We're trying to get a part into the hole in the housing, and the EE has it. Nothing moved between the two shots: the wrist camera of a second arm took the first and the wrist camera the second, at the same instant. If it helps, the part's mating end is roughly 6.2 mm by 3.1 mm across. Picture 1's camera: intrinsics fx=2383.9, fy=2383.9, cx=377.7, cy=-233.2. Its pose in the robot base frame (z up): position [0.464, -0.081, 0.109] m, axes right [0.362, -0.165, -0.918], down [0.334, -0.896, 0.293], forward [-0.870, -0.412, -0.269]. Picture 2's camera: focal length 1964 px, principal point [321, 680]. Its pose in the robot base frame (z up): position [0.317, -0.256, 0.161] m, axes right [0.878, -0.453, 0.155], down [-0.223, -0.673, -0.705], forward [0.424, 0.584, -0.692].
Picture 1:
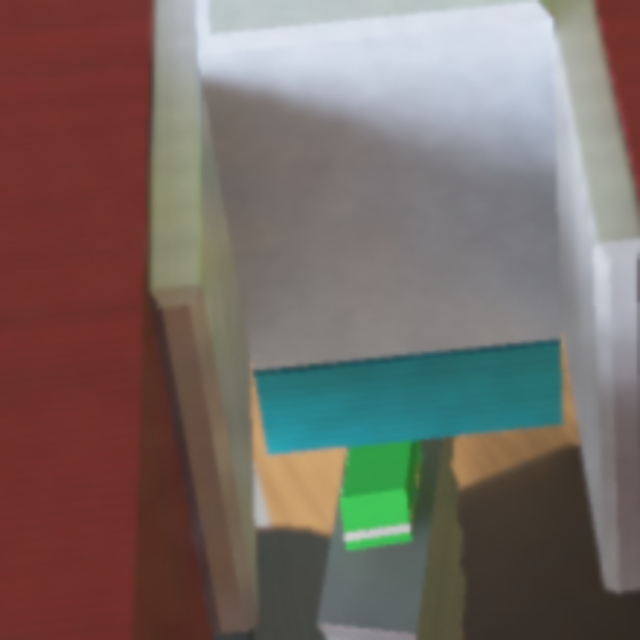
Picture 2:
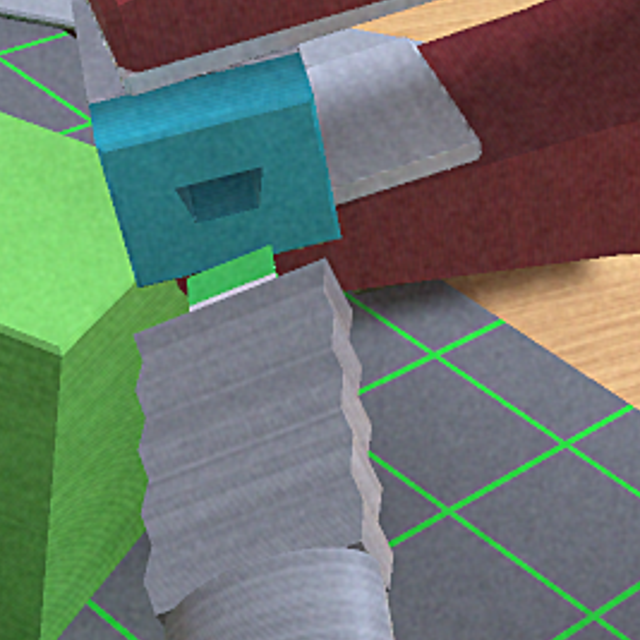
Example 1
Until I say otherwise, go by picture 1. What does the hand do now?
Swing the part's back end 5 degrees closer to the camera, pivoting on its tip. Turn it 13 degrees clockwise, as seen from its back end. Move the part 1.7 mm right. Then guide it straight in.
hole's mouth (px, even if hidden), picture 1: [400, 292]
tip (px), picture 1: [380, 444]
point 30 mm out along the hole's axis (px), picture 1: [435, 635]
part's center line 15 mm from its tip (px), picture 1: [397, 584]
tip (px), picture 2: [238, 277]
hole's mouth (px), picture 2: [223, 196]
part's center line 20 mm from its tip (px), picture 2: [258, 473]
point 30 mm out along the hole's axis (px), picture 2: [288, 463]
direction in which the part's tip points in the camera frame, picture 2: [-0.09, -0.74, 0.67]
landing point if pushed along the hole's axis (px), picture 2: [214, 178]
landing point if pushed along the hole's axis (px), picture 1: [362, 290]
